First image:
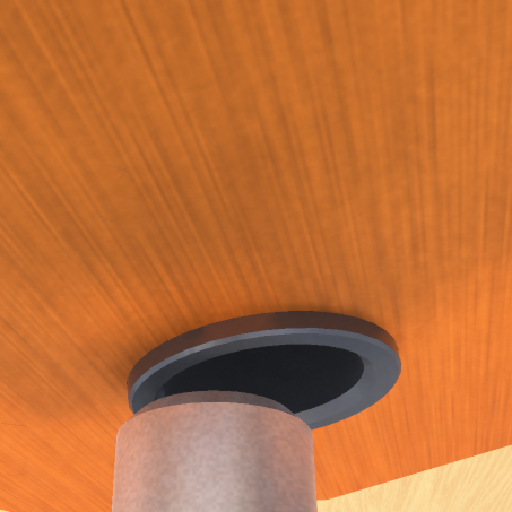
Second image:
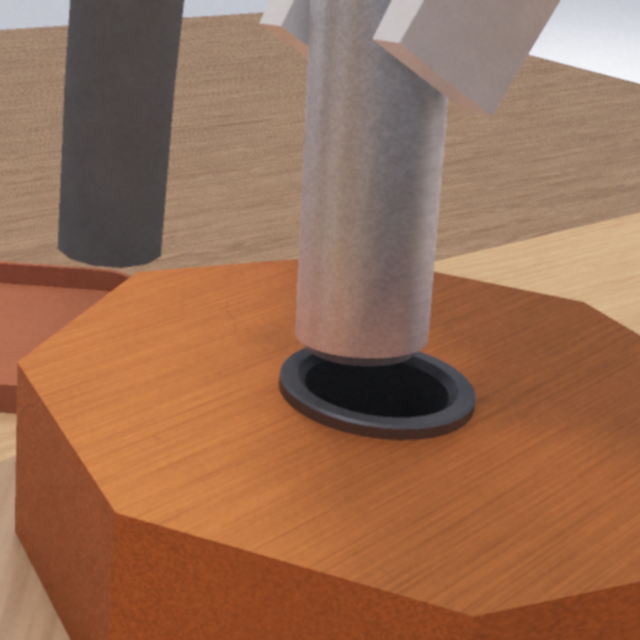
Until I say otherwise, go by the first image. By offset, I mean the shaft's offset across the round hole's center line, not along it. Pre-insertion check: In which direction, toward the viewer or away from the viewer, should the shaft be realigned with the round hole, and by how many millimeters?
Away from the viewer, 1.4 mm
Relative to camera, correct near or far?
Far
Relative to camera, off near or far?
Near
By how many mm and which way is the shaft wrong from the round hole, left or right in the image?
6.0 mm left
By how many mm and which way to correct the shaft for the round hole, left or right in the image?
6.0 mm right
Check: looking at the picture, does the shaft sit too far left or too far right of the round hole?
Too far left
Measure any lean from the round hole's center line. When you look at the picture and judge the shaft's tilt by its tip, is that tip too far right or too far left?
The tip is too far right.
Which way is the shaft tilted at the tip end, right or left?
Right
